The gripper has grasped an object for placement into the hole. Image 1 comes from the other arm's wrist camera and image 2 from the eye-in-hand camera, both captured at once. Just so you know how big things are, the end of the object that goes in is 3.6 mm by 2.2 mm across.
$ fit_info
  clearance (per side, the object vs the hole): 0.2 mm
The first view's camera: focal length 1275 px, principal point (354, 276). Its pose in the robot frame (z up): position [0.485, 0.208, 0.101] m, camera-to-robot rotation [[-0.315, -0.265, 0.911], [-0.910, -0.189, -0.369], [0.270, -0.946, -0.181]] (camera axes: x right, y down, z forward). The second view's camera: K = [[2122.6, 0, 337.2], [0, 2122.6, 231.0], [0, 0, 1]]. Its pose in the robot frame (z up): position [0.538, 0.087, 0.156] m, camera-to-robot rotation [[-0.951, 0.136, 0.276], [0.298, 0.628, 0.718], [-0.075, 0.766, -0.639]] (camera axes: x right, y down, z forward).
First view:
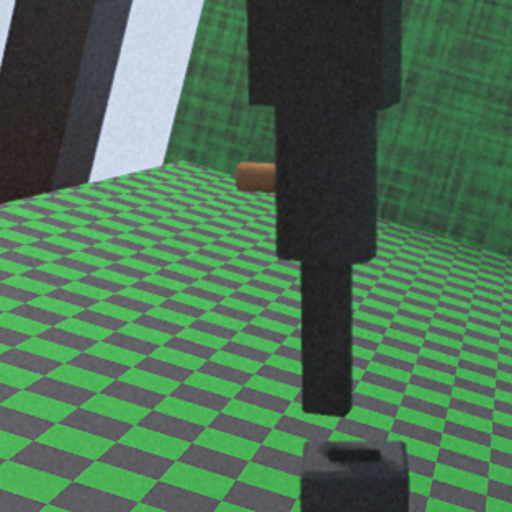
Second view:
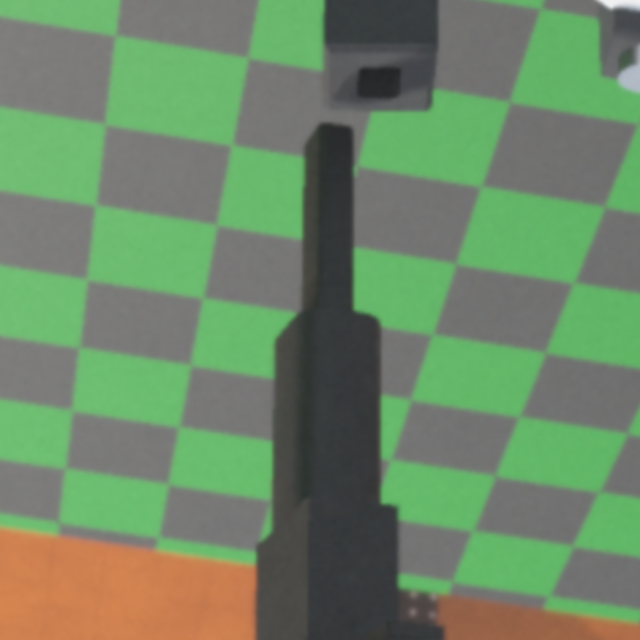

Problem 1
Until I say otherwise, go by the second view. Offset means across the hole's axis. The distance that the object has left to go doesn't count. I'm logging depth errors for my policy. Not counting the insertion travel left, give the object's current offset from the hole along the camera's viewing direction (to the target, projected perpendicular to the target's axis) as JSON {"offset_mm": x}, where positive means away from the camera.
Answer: {"offset_mm": 2}
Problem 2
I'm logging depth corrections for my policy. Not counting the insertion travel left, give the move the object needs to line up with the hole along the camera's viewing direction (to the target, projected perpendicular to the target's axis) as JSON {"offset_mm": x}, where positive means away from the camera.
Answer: {"offset_mm": -2}
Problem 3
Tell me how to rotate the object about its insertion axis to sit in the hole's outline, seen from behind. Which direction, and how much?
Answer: Counterclockwise, 17 degrees
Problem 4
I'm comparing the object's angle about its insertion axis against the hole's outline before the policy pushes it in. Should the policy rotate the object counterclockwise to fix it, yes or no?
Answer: Yes.
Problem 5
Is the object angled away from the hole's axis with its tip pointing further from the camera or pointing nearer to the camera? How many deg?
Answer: 0 degrees
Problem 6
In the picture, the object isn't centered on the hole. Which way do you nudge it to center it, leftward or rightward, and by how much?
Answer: Rightward, 3 mm
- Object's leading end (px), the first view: (327, 410)
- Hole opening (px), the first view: (354, 455)
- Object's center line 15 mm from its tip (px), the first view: (326, 218)
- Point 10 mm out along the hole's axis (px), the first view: (354, 327)
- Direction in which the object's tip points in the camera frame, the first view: [0.00, 0.97, 0.26]
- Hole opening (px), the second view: (379, 82)
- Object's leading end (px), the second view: (328, 136)
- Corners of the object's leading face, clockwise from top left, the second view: (320, 120), (355, 125), (336, 151), (301, 146)
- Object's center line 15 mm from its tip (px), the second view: (326, 378)
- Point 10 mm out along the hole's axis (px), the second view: (379, 241)
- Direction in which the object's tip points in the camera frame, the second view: [0.01, -0.91, 0.41]
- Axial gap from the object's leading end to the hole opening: 2 mm
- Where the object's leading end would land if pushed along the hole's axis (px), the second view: (328, 99)
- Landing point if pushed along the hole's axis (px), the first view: (327, 440)
